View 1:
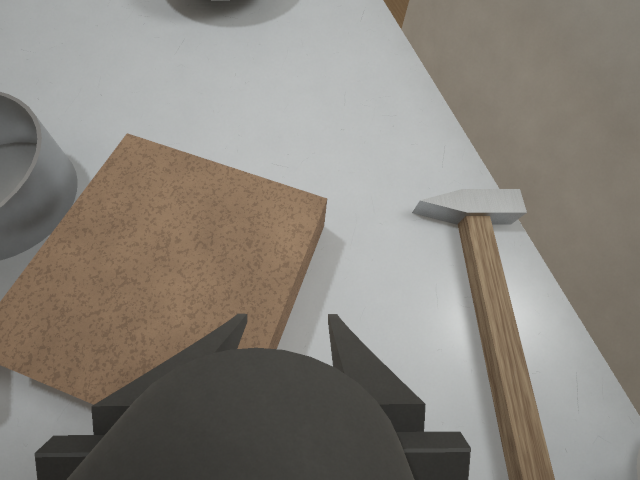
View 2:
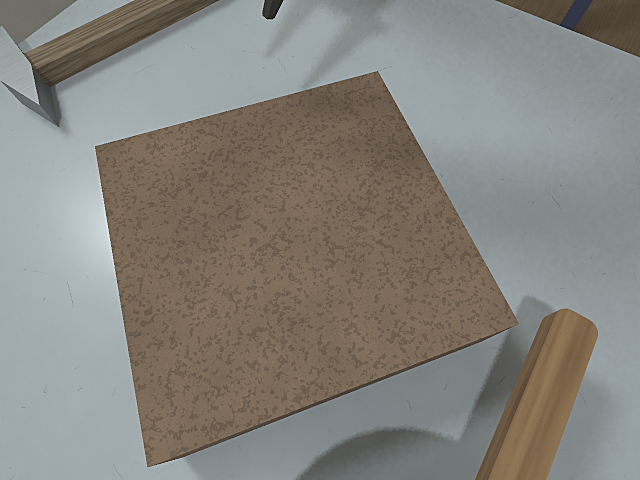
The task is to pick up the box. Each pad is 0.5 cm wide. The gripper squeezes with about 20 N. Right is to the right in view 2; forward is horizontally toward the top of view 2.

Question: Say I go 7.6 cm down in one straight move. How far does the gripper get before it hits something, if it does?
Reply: About 6.5 cm
